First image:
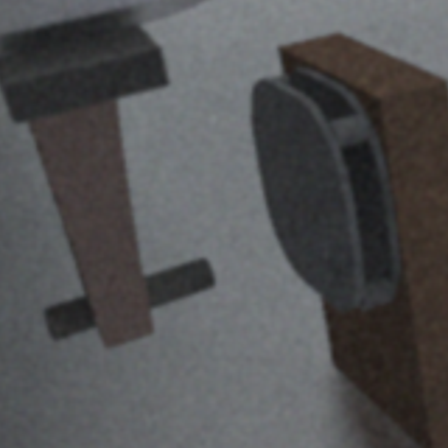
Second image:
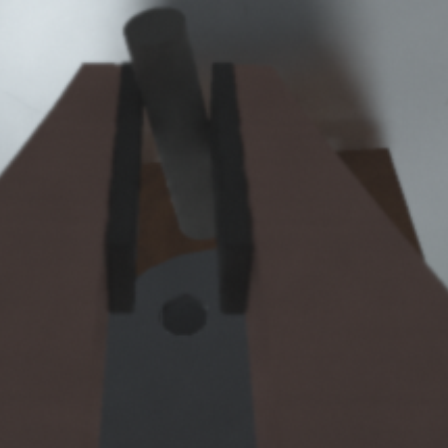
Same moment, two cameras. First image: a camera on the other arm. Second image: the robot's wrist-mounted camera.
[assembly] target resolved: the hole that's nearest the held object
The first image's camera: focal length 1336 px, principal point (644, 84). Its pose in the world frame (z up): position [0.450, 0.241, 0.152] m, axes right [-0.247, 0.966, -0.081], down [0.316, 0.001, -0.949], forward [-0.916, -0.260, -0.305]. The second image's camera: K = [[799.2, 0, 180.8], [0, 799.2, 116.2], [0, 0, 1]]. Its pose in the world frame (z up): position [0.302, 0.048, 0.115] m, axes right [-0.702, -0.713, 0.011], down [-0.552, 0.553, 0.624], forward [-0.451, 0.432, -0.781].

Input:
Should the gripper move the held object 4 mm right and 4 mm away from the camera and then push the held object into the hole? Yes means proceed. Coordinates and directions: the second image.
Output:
No. That move goes the wrong way. Swing the held object's tail end 6.8 degrees right and 2.1 degrees away from the camera, pivoting on its tip. Shift the held object 4 mm left and 4 mm away from the camera. Then push it straight in.
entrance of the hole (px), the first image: (333, 260)
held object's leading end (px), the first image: (207, 273)
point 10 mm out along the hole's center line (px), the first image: (284, 276)
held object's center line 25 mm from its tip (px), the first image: (74, 316)
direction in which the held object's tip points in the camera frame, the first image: [0.74, -0.22, 0.63]
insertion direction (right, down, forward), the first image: [0.81, -0.24, 0.53]
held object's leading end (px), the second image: (204, 219)
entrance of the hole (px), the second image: (183, 314)
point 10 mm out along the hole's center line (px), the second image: (178, 268)
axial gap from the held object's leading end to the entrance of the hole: 23 mm
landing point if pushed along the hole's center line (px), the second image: (214, 334)
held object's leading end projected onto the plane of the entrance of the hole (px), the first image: (321, 236)

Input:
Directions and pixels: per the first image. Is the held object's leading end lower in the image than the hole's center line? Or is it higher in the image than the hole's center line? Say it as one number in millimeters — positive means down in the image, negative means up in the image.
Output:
-5
